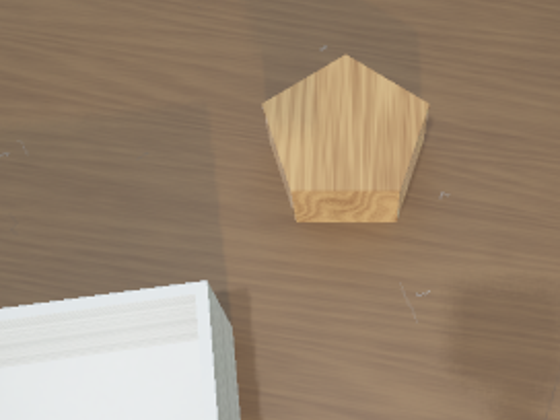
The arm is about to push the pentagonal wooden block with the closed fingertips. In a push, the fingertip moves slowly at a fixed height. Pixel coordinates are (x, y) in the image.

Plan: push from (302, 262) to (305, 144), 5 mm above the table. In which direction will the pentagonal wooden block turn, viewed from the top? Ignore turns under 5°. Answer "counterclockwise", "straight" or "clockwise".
clockwise
